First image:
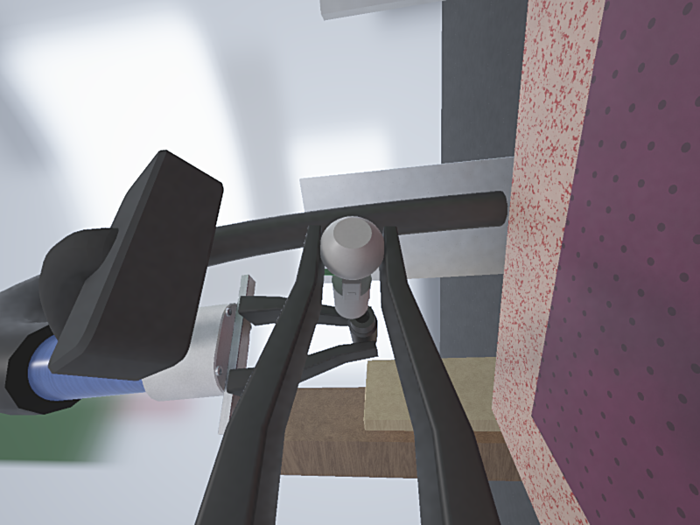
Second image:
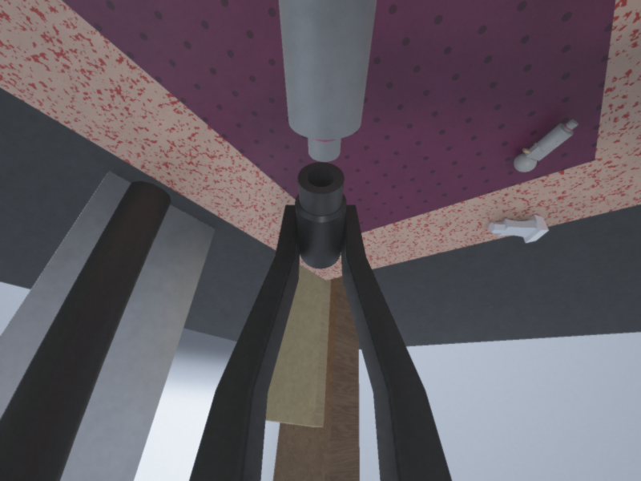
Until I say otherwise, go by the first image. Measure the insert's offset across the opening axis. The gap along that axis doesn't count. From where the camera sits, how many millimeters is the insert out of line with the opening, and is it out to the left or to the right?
4.7 mm, to the left
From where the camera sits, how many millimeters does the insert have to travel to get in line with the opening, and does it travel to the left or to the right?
4.7 mm, to the right
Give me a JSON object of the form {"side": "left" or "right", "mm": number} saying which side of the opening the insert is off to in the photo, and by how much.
{"side": "left", "mm": 4.7}
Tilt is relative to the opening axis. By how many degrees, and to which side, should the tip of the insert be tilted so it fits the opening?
4° to the right
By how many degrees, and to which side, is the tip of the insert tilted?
4° to the left
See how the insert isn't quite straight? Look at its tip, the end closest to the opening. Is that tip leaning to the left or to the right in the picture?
Left
